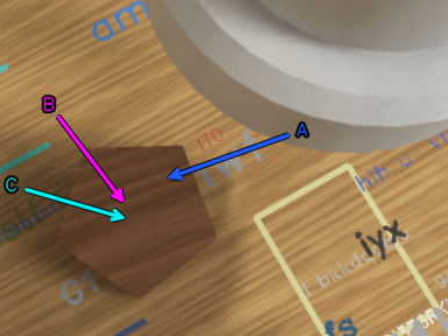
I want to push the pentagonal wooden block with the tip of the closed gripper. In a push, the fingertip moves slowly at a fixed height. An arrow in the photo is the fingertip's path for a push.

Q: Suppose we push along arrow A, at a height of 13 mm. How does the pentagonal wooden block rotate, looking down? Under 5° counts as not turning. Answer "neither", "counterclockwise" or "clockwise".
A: counterclockwise
